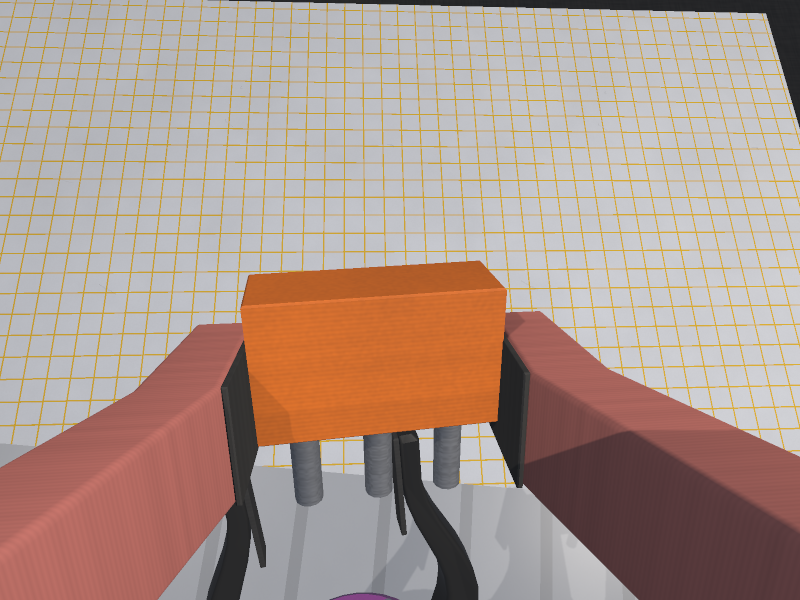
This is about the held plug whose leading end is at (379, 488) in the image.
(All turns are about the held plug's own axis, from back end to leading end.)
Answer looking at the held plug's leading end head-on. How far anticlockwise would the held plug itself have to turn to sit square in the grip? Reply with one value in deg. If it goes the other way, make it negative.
4.9

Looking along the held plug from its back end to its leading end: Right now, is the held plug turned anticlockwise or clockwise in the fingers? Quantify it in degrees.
Anticlockwise, 4.9°

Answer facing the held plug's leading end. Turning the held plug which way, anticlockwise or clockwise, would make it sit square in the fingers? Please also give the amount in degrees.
Anticlockwise, 4.9°
